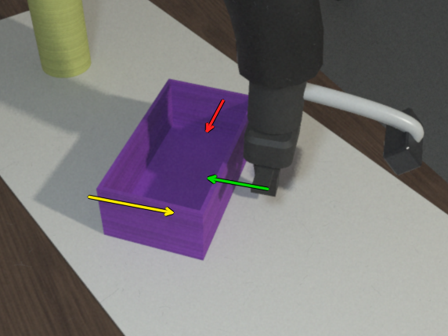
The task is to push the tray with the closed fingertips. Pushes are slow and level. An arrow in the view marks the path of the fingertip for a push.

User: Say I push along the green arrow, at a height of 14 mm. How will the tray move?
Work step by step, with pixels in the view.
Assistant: The push goes from (267, 188) to (208, 178).
In the view, it goes mostly left.
The center of mass is at (184, 168). Projected to the push's height, it's at (185, 174).
The push's line passes through the center of mass.
Pushing left, through the center of mass, slides it with almost no turn.
Answer: It slides along with almost no turn.
